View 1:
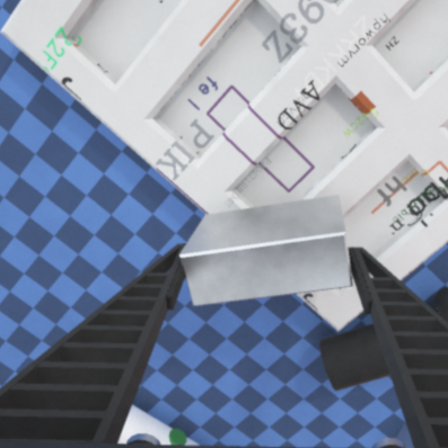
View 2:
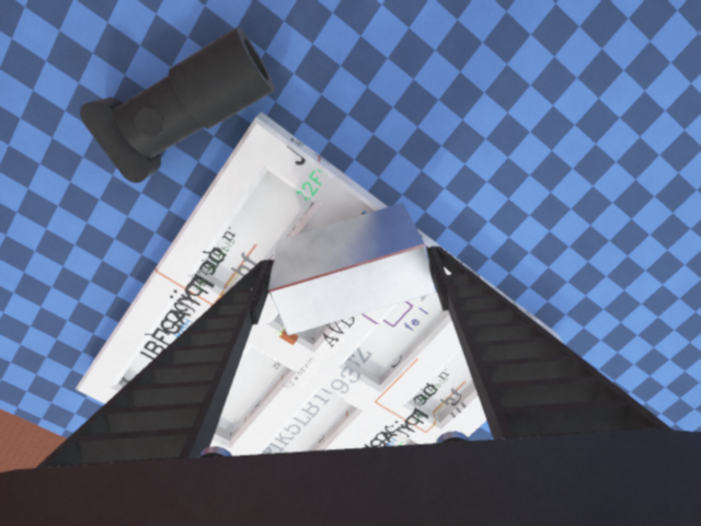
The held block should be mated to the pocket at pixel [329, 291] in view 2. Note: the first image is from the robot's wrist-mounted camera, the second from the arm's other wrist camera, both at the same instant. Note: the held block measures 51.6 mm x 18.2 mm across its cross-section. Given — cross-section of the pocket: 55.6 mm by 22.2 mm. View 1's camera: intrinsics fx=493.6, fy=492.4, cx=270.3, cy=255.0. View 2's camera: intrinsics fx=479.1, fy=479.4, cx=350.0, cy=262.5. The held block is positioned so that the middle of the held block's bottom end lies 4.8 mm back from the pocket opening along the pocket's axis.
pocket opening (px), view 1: (302, 161)
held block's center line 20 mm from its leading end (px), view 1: (271, 245)
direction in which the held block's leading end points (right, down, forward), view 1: [0.08, -0.38, 0.92]

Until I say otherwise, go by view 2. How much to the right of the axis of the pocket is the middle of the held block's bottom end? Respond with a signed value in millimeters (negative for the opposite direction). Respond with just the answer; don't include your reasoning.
7
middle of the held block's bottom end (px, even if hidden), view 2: (346, 241)

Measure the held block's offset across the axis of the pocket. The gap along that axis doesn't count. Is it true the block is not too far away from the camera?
Yes

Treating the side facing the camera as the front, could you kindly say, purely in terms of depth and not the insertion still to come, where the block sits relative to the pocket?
In front of it
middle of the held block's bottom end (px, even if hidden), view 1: (275, 226)
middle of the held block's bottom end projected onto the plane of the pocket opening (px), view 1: (275, 222)

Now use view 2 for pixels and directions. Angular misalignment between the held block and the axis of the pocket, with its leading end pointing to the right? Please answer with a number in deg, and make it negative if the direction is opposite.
-2.2
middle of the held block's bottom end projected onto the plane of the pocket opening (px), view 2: (345, 236)
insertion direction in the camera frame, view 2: [-0.03, -0.42, 0.91]
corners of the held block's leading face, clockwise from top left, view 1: (207, 215), (337, 196), (343, 237), (217, 255)

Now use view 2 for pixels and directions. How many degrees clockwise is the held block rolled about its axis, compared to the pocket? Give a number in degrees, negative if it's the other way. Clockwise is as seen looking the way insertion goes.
35.9

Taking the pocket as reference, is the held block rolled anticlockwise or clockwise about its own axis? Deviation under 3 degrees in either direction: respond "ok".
clockwise
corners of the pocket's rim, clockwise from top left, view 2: (348, 229), (390, 258), (313, 347), (272, 322)
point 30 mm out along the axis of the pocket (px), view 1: (303, 182)
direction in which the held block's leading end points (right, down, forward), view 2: [-0.07, -0.43, 0.90]

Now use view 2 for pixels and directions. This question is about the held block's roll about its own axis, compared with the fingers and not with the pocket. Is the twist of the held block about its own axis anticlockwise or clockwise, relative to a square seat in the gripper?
anticlockwise
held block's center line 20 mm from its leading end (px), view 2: (349, 262)

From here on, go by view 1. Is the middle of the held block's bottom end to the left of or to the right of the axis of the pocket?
left

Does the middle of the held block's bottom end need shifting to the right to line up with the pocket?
yes
